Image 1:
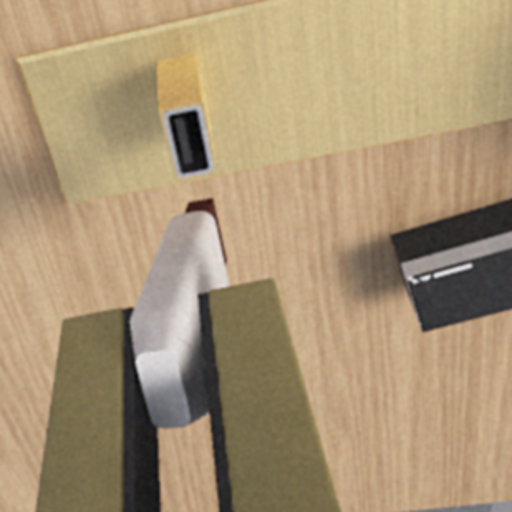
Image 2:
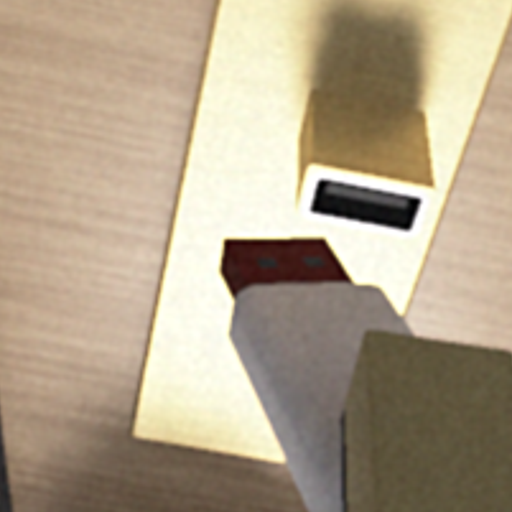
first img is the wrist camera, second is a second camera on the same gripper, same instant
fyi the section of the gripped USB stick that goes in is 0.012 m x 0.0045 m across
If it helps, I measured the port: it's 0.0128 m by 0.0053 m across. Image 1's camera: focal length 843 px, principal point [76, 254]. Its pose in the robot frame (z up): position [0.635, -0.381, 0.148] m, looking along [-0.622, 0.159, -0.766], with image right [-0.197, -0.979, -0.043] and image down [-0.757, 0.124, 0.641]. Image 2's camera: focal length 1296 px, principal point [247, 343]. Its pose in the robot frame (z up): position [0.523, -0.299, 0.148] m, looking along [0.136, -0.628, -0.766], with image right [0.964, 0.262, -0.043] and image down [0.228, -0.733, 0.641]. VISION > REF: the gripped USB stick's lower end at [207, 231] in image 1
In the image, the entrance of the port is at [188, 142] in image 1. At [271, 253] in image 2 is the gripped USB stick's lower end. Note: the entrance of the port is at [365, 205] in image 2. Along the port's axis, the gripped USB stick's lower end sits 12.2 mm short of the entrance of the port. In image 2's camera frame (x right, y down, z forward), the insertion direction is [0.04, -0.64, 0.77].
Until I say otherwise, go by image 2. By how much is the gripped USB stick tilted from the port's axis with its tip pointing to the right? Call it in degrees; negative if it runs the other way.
-19

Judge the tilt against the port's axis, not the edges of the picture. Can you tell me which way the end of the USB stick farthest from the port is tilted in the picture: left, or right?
Right

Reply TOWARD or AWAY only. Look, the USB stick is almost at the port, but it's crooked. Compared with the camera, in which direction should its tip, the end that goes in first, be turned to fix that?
TOWARD

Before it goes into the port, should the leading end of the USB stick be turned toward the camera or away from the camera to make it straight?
toward

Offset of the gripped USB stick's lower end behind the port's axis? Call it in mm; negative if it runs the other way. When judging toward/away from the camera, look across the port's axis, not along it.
-2

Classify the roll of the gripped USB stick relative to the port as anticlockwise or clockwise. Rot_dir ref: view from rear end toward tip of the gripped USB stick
anticlockwise
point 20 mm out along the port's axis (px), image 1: [196, 210]
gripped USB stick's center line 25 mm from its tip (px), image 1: [189, 295]
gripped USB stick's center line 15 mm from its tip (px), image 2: [315, 329]
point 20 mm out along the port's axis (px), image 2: [370, 311]
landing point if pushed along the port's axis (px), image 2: [274, 191]
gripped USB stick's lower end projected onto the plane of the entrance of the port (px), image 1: [202, 190]

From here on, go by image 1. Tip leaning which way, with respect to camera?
Away from the camera.

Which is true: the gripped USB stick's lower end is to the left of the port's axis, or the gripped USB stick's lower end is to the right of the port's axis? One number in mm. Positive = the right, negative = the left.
+1
